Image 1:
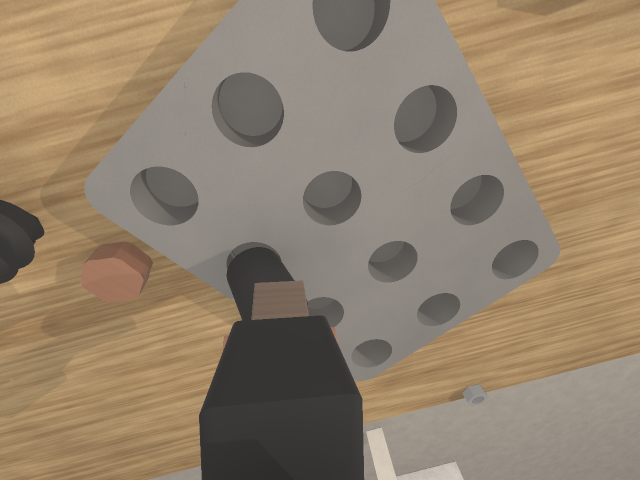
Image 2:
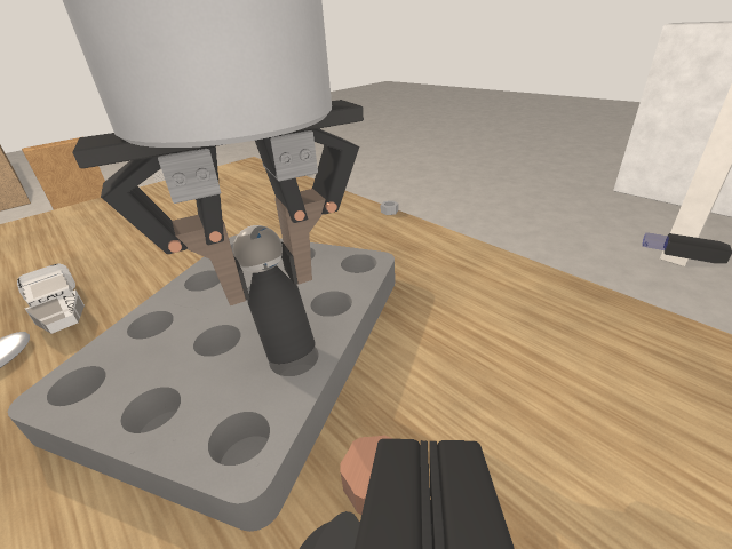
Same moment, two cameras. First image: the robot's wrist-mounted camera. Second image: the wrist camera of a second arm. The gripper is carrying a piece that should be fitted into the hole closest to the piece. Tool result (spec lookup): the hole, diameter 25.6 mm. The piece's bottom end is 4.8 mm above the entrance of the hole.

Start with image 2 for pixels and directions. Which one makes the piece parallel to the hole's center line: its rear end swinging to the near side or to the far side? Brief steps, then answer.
If it were straight, the piece would be seen about 48° from end-on
It's seen about 66° from end-on
Its rear end leans 66 - 48 = 18° to the far side, so its leading end points to the near side
Final answer: Near side

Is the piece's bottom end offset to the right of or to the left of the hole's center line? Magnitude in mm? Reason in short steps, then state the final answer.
Leading end at (291, 350), hole at (293, 357)
Gap along the axis ≈ 4.8 mm
Pushed straight in, it lands at (293, 357)
Its miss has a component of 0.6 px left
Scale that way ≈ 1.98 px/mm
Offset = 0.6 / 1.98 = 0.3 mm
Final answer: Left, 0.3 mm

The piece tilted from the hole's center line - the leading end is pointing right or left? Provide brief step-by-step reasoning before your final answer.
Leading end at (291, 350)
50 mm back along its center line: (261, 259)
If it were straight, that would be at (273, 268)
The difference has a component of 10.7 px left
At about 2.24 px/mm, that's 10.7 / 2.24 = 4.8 mm
Its rear end leans asin(4.8 / 50) = 6° that way, so its leading end points right
Final answer: Right
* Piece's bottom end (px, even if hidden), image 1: (254, 270)
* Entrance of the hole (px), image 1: (254, 265)
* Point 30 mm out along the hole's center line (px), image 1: (250, 310)
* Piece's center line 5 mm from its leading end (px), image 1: (257, 276)
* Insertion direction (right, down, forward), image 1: [-0.13, -0.50, 0.85]
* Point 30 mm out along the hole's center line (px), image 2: (284, 312)
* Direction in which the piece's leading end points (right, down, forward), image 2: [0.23, 0.93, 0.29]
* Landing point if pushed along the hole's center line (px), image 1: (254, 264)
